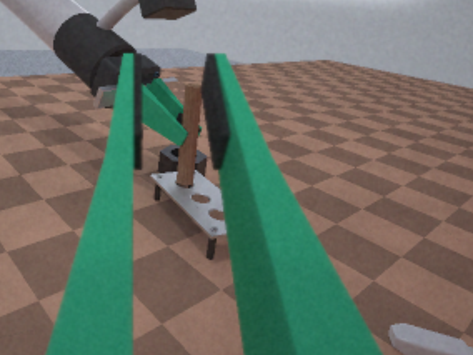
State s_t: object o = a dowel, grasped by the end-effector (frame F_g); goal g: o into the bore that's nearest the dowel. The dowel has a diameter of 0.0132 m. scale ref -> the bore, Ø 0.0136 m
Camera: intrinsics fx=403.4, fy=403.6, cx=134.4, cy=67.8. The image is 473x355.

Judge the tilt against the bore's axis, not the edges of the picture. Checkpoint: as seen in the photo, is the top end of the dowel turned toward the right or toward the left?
left
